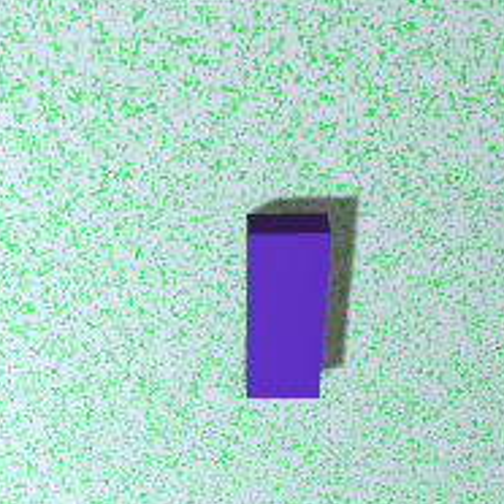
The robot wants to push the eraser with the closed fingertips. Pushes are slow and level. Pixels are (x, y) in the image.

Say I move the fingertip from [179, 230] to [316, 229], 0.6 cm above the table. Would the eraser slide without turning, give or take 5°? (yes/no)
no
